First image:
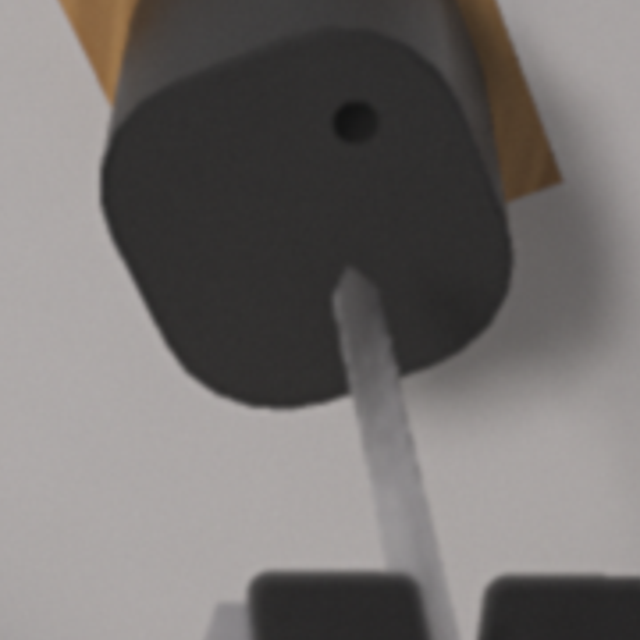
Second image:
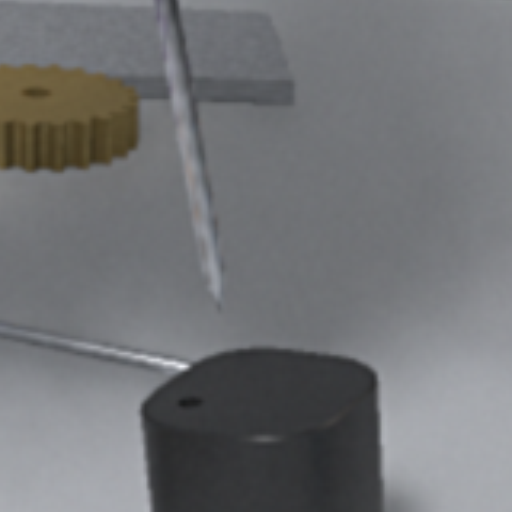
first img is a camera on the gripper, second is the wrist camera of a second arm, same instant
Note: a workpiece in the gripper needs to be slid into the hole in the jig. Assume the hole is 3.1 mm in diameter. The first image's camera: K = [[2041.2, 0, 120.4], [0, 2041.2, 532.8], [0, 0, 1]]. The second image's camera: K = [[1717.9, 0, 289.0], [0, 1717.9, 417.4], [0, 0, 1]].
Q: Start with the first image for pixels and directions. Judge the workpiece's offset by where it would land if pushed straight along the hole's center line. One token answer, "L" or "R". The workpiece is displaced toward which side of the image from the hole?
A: L

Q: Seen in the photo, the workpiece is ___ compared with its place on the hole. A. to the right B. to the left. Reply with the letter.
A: B

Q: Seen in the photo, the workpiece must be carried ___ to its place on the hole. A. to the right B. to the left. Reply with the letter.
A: A

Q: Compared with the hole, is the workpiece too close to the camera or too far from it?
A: Too far

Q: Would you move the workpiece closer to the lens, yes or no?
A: Yes

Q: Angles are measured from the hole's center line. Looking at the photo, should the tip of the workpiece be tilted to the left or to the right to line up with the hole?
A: To the right.

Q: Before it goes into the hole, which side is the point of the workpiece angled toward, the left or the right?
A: It's angled toward the left.

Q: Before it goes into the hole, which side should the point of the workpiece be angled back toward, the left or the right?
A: It should be angled back toward the right.

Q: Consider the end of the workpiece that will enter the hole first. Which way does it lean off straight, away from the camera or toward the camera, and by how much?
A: Away from the camera, 3°

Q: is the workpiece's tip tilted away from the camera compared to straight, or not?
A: yes

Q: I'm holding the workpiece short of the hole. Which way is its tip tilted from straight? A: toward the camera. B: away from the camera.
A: B
